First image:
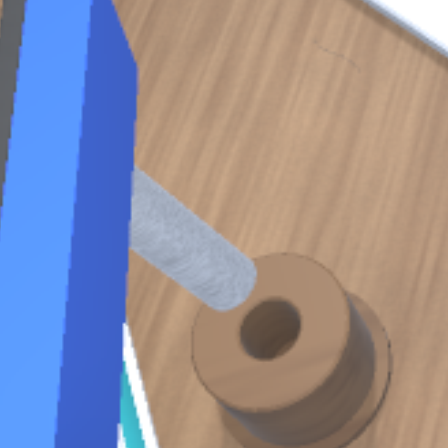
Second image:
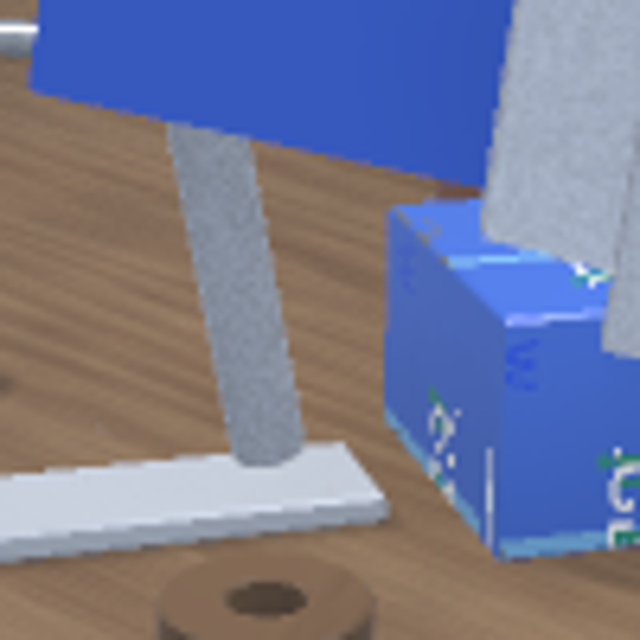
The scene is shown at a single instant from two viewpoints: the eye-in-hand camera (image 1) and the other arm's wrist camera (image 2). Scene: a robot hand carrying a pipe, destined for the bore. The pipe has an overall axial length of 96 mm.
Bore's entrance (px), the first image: (269, 328)
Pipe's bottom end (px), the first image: (230, 282)
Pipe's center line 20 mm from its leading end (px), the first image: (137, 211)
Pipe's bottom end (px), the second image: (268, 447)
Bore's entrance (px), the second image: (266, 597)
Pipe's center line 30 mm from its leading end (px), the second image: (216, 179)
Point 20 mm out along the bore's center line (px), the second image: (267, 413)
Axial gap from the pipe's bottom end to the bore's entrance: 16 mm
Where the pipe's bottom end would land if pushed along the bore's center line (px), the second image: (268, 597)
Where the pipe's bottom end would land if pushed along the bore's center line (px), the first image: (268, 330)

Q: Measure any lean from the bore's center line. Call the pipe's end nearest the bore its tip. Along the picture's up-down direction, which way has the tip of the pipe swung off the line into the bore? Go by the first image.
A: Downward

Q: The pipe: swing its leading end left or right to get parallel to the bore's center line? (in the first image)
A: Left

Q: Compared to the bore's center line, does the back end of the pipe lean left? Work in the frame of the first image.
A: Yes
